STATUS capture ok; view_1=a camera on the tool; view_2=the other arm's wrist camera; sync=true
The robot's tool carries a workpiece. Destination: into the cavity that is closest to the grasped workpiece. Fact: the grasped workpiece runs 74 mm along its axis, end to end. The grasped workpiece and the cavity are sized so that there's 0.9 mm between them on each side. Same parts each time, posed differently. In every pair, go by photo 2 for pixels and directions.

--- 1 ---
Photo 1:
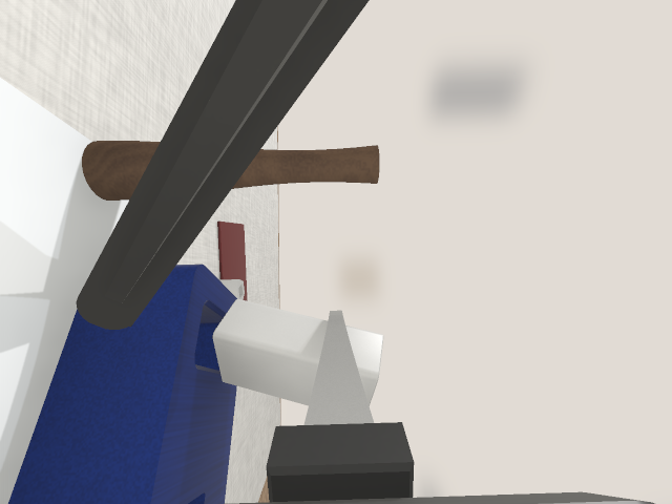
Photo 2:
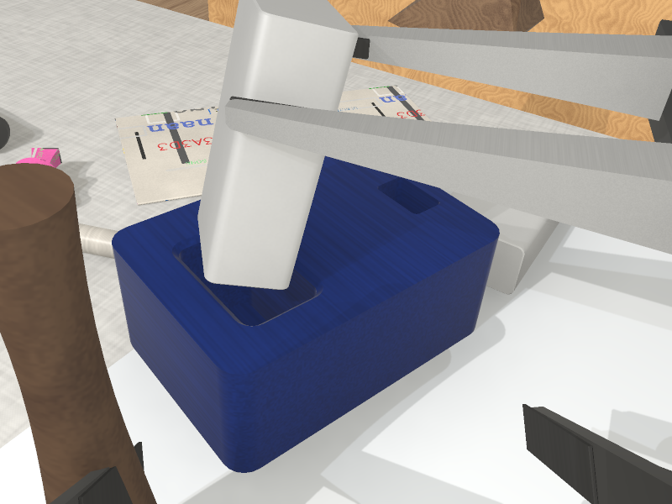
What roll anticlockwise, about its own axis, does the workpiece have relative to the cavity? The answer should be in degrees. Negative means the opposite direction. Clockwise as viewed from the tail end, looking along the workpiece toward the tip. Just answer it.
-27.7

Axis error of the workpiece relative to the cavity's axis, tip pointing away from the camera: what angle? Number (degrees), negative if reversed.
-8.2

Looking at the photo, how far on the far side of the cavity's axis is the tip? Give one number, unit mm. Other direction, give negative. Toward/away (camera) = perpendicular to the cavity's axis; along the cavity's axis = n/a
+2.4

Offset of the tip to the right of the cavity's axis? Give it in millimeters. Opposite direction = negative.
-1.5

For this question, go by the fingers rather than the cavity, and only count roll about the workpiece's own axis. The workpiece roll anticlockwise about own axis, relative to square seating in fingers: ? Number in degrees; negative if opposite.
+23.2
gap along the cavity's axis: 5.1 mm

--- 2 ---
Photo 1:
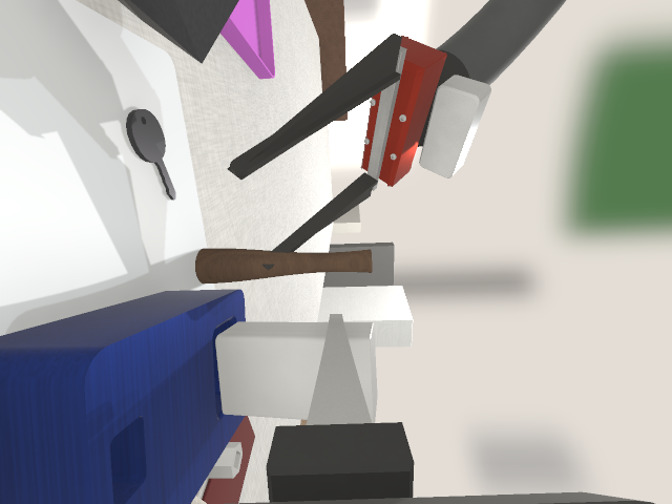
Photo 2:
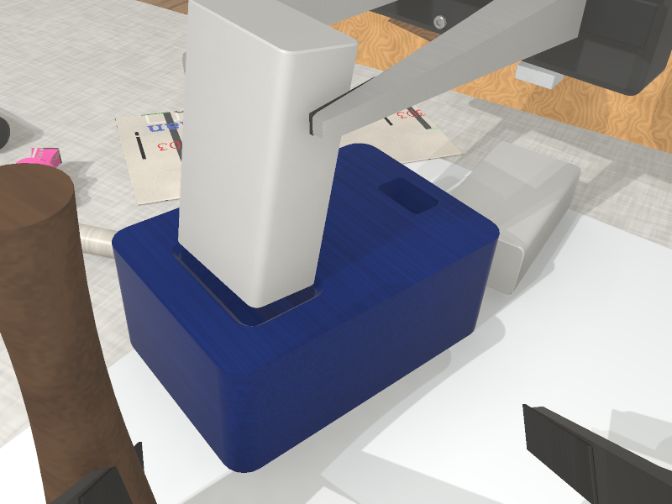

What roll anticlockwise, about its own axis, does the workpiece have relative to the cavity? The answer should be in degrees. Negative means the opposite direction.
+3.4

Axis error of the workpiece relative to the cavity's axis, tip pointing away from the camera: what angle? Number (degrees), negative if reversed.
-3.4

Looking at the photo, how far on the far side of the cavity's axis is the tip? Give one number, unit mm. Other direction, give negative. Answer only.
+0.6

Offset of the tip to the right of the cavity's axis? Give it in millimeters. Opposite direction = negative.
-0.3

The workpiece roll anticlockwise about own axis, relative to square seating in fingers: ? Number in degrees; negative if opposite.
-6.1
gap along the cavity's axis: 2.0 mm
